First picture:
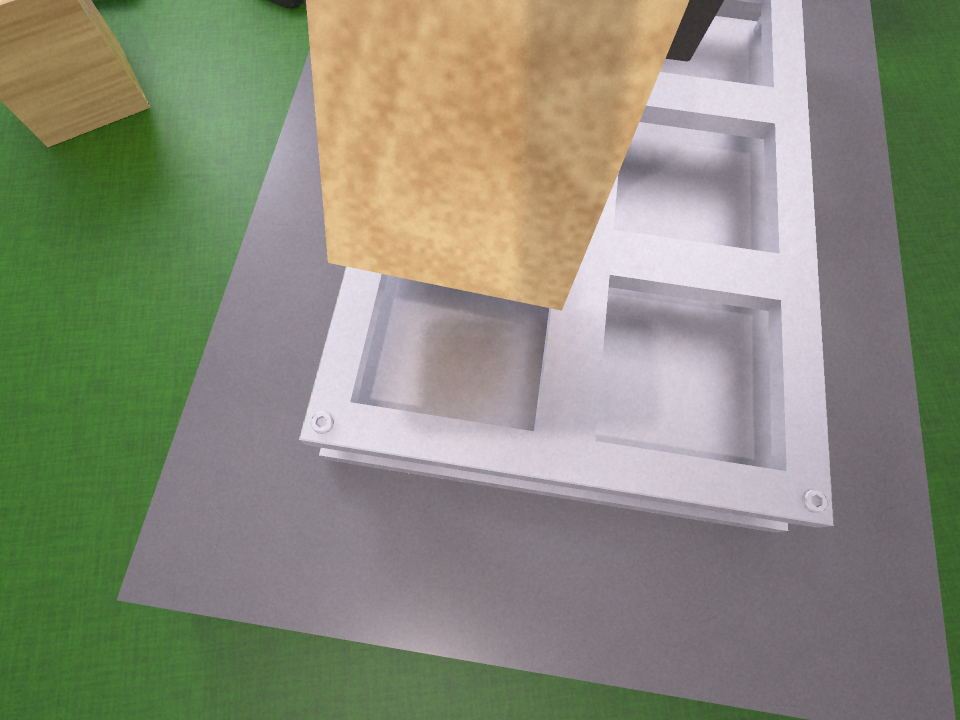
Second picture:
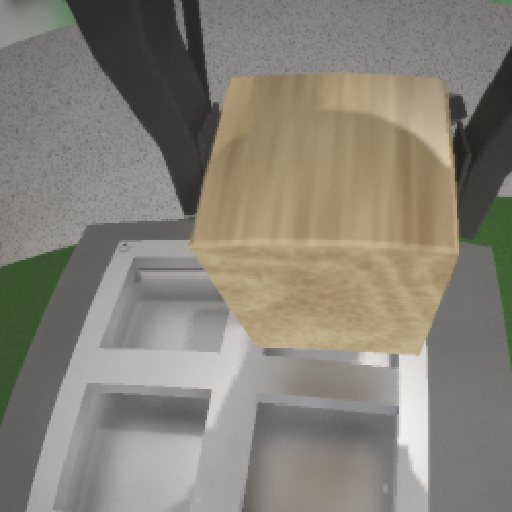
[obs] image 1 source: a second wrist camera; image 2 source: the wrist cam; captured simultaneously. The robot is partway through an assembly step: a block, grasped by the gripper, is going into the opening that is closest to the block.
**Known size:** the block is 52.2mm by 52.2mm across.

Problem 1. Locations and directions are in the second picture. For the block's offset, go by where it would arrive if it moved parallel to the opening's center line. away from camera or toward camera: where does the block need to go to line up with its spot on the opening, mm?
away from camera, 16.2 mm
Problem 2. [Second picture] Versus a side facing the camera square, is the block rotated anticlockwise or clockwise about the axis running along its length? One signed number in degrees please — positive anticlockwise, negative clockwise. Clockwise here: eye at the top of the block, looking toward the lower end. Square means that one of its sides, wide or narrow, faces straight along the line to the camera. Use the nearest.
-7.8
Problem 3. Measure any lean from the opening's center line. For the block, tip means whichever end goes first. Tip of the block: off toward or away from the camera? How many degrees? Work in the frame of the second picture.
Away, 17.0°
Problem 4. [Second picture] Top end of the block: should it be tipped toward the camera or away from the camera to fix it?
away
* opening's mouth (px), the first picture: [458, 331]
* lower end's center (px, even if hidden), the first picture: [462, 215]
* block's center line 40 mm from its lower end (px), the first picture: [489, 50]
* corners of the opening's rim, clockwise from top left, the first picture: [389, 241], [556, 266], [536, 431], [350, 402]
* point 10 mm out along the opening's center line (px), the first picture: [458, 317]
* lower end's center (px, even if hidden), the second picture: [342, 278]
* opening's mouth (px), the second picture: [335, 308]
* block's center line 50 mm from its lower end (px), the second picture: [333, 189]
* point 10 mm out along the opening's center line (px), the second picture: [336, 292]
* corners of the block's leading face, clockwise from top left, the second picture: [275, 216], [417, 221], [415, 354], [259, 345]
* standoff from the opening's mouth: 35.5 mm
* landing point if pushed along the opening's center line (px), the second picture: [335, 339]
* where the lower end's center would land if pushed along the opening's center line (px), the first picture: [463, 282]
